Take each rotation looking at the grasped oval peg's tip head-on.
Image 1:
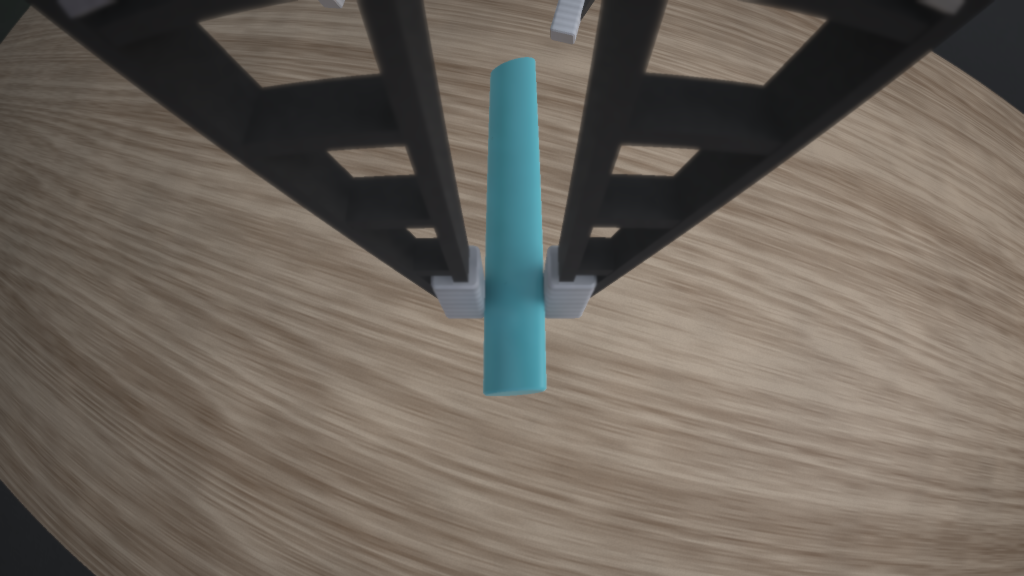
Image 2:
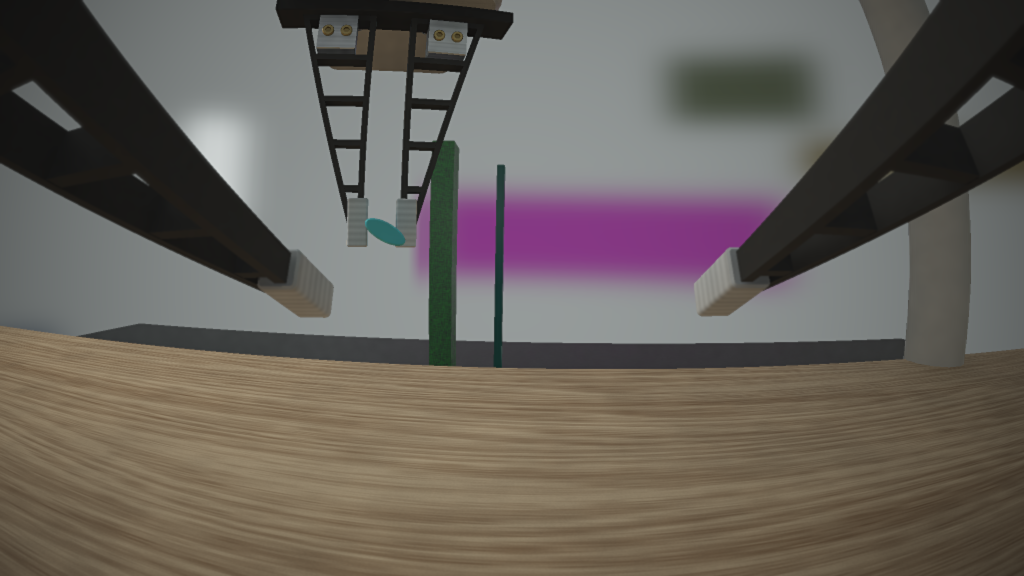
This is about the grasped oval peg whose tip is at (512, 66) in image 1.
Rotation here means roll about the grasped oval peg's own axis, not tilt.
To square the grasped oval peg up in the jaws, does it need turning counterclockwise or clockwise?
counterclockwise

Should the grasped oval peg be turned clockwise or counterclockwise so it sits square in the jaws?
counterclockwise

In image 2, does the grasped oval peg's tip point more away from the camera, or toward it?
toward
